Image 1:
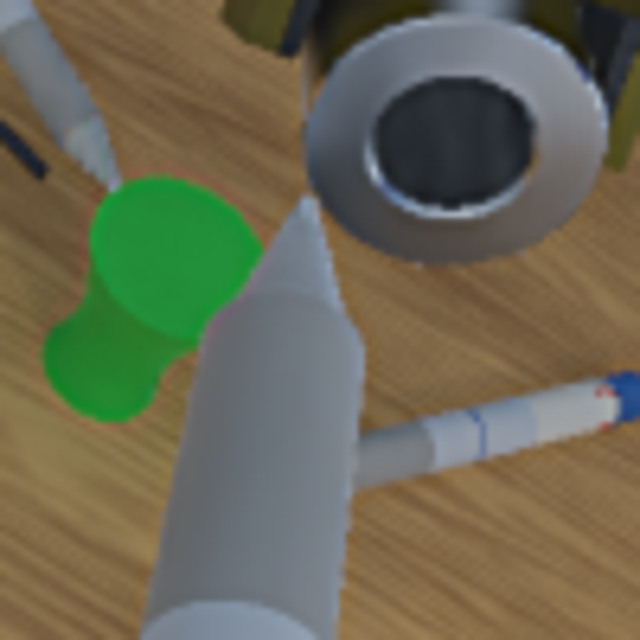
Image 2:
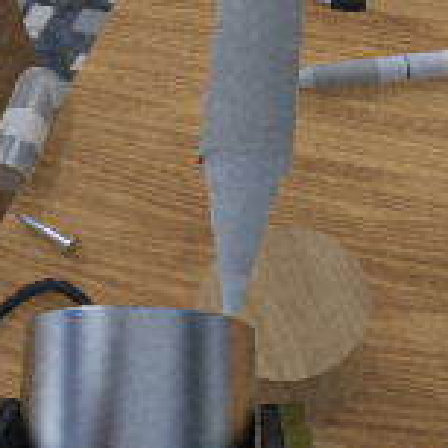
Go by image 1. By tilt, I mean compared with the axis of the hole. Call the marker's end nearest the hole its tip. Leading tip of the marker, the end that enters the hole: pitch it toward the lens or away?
Toward the lens
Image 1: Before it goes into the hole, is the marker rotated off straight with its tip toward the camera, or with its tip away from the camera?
It's rotated with its tip away from the camera.
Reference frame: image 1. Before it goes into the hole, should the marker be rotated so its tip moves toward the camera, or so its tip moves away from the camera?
It should be rotated so its tip moves toward the camera.
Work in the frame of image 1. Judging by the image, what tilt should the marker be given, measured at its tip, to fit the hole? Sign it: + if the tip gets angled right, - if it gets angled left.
-5°
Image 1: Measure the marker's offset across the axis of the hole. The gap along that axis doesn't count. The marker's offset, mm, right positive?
-15.3 mm
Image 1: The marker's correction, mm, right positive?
15.3 mm
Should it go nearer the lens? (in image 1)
Yes
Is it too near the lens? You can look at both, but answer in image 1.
No
